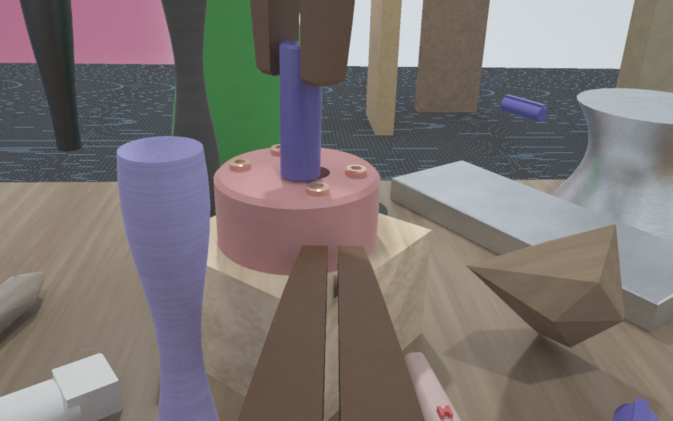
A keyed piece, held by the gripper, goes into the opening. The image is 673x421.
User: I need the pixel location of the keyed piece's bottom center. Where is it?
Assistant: (300, 175)

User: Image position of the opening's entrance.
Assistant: (310, 172)

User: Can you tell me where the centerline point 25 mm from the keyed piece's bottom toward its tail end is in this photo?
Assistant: (300, 93)

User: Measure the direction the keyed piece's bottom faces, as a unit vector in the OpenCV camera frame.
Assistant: [-0.03, 0.92, 0.39]

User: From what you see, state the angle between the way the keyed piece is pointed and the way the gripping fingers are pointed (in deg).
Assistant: 0.0°

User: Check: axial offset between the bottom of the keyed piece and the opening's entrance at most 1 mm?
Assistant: yes

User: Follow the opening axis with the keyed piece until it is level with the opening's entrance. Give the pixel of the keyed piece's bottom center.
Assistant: (300, 177)

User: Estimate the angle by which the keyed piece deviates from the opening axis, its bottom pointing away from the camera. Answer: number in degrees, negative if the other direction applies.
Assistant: -1.2

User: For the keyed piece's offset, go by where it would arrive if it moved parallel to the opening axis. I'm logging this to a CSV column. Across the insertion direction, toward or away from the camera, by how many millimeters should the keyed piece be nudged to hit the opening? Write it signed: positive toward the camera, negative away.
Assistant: -4.5

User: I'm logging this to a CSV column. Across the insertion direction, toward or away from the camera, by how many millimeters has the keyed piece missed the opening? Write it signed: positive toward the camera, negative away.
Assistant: 4.5

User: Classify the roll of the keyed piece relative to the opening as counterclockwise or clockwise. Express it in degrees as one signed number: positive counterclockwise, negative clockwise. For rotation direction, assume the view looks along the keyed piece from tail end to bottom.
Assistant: -11.6

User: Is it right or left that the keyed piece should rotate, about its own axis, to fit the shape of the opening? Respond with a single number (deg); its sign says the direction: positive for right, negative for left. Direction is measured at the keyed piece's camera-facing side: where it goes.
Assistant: 11.6
